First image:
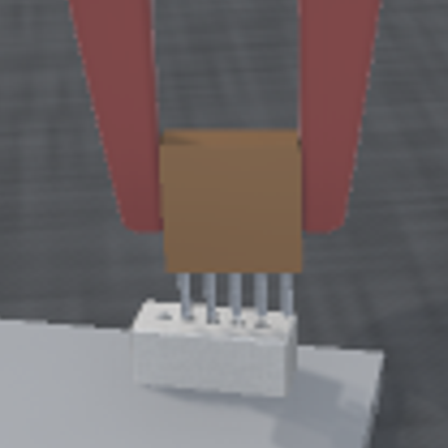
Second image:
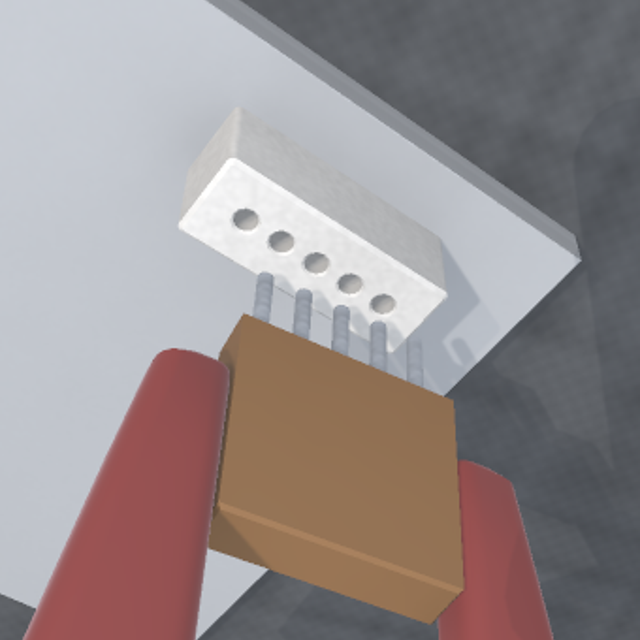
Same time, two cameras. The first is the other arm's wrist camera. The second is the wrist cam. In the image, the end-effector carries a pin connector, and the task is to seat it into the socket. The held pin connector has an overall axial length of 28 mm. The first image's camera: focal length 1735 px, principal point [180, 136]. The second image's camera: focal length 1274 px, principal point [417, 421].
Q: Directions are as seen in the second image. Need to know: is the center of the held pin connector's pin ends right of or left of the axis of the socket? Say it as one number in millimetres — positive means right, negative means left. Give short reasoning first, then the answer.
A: Leading end at [341, 311], socket at [316, 264]
Gap along the axis ≈ 2.1 mm
Pushed straight in, it lands at [341, 297]
Its miss has a component of 25.3 px right
Scale that way ≈ 11.9 px/mm
Offset = 25.3 / 11.9 = 2.1 mm
So: 2.1
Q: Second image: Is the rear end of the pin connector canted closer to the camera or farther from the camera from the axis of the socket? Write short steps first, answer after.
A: If it were straight, the pin connector would be seen about 36° from end-on
It's seen about 38° from end-on
Its rear end leans 38 - 36 = 2° farther from the camera, so its leading end points closer to the camera
So: farther
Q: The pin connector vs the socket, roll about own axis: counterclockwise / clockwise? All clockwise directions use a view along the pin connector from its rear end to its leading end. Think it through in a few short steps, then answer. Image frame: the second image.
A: Across its leading end, its midline runs from [258, 275] to [420, 345]
Matched to the socket, that would run from [265, 265] to [413, 354]
So it's rolled about 9° counterclockwise
So: counterclockwise
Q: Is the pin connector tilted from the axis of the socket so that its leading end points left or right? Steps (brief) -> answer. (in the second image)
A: Leading end at [341, 311]
20 mm back along its center line: [334, 482]
If it were straight, that would be at [342, 473]
The difference has a component of 8.2 px left
At about 13.87 px/mm, that's 8.2 / 13.87 = 0.6 mm
Its rear end leans asin(0.6 / 20) = 2° that way, so its leading end points right
So: right
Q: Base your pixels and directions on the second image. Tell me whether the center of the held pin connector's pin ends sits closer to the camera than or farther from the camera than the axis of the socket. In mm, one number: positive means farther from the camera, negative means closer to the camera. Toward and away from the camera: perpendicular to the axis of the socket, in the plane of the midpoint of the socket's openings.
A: 3.2
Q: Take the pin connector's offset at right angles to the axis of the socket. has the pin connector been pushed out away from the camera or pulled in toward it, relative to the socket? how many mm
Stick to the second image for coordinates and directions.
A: pushed out away from the camera, 3.2 mm
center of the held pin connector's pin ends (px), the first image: [236, 315]
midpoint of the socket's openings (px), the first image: [213, 320]
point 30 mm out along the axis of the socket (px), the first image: [207, 127]
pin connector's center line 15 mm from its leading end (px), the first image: [233, 222]
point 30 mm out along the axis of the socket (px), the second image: [311, 519]
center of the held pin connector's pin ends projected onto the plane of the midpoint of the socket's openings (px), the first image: [237, 327]
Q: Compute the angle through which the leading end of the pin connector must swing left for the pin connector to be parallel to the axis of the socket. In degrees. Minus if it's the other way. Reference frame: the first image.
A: 1
